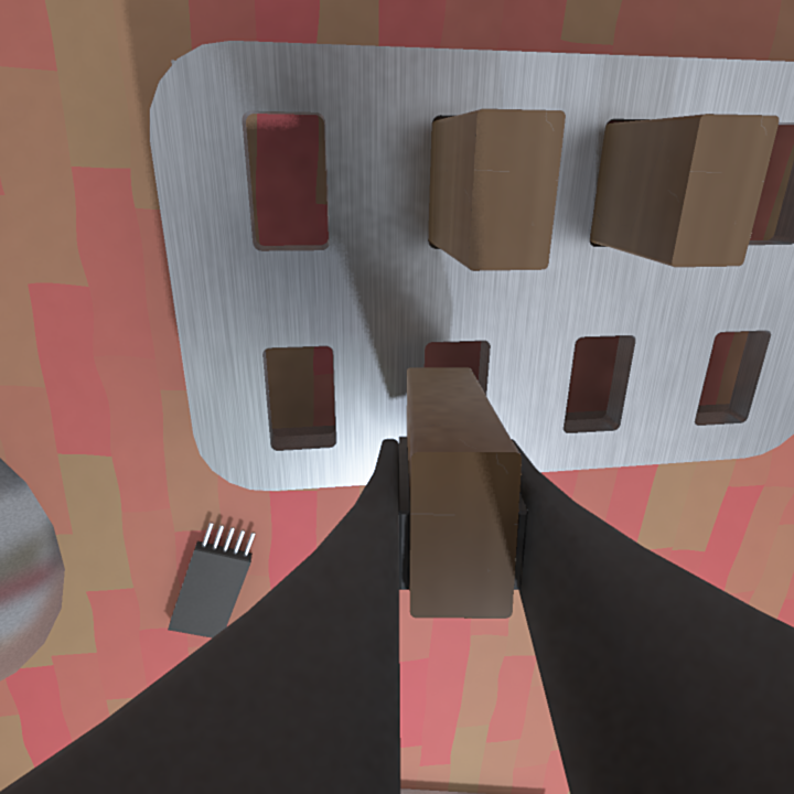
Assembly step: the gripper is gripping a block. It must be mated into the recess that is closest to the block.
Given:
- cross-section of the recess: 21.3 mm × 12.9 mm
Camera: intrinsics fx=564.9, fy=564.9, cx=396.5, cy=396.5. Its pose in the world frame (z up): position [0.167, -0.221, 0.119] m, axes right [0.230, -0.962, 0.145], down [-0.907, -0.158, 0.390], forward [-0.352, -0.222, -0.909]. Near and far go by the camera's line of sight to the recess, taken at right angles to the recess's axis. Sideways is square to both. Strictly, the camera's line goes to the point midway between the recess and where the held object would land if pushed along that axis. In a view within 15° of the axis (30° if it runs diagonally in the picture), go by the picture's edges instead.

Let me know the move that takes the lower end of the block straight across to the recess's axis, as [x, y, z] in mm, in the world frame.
[2.5, -5.1, 0.0]

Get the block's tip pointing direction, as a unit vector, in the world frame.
[-0.11, -0.18, -0.98]

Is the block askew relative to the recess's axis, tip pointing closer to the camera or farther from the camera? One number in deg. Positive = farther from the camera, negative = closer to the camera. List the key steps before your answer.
Tip at (438, 421)
30 mm back along its center line: (452, 489)
If it were straight, that would be at (485, 517)
The difference has a component of 37.4 px closer to the camera
At about 6.2 px/mm, that's 37.4 / 6.2 = 6.0 mm
Its rear end leans asin(6.0 / 30) = 12° that way, so its tip points farther from the camera
Final answer: 12

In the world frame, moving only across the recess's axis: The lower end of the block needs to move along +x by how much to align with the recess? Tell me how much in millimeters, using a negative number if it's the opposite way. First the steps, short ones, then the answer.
Move right ≈ 5.5 mm, along [0.67, -0.75, 0.00]
Move farther from the camera ≈ 1.5 mm, along [-0.75, -0.67, 0.00]
x: 5.5 × 0.67 + 1.5 × -0.75 = 2.6 mm
Final answer: 2.6

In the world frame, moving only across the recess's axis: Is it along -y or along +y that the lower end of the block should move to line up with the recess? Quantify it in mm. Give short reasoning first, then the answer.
Move right ≈ 5.5 mm, along [0.67, -0.75, 0.00]
Move farther from the camera ≈ 1.5 mm, along [-0.75, -0.67, 0.00]
y: 5.5 × -0.75 + 1.5 × -0.67 = -5.1 mm
Final answer: 5.1 mm -y

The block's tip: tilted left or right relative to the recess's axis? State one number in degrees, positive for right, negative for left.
4

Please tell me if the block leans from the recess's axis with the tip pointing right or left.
right
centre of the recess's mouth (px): (455, 392)
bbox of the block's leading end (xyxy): [406, 367, 471, 472]
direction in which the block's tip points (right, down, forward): [0.01, -0.25, 0.97]
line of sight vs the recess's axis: 27°
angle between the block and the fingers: 6°
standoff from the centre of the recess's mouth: 9.6 mm
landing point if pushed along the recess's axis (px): (427, 400)
